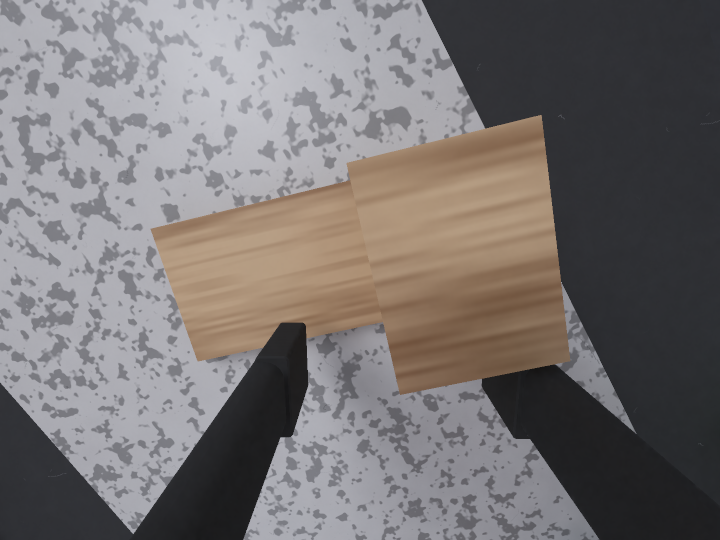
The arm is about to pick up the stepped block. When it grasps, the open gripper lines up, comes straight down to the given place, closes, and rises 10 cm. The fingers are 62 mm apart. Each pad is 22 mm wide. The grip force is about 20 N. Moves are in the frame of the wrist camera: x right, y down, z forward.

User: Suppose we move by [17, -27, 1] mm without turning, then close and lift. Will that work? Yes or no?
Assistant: Yes

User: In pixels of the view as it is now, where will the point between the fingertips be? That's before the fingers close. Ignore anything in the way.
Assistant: [441, 277]

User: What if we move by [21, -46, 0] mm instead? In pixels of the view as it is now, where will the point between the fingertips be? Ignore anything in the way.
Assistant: [454, 224]

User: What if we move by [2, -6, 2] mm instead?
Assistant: [399, 338]
